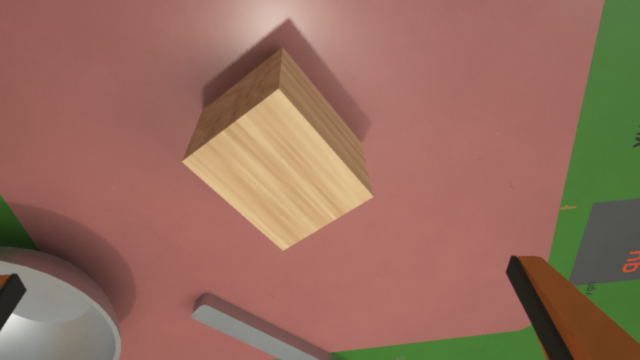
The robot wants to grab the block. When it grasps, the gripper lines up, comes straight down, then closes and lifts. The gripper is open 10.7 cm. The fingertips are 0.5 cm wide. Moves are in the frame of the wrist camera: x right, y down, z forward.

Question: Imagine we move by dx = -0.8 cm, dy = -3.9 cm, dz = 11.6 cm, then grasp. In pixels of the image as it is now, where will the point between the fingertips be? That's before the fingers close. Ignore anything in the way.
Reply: (280, 141)

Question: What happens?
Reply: It's held firmly, and lifts cleanly.

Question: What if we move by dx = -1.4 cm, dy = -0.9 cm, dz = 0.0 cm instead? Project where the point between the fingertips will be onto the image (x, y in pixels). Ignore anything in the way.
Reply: (203, 232)

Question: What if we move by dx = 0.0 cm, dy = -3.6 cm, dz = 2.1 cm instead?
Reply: (277, 120)

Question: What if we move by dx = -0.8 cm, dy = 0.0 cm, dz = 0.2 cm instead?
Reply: (232, 270)

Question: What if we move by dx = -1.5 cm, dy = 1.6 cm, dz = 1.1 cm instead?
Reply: (210, 328)

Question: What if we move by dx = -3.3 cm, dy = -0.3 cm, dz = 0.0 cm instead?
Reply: (116, 258)

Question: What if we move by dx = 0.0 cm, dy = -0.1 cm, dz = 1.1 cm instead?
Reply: (273, 257)

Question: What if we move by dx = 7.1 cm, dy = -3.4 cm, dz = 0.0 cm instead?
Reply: (590, 117)
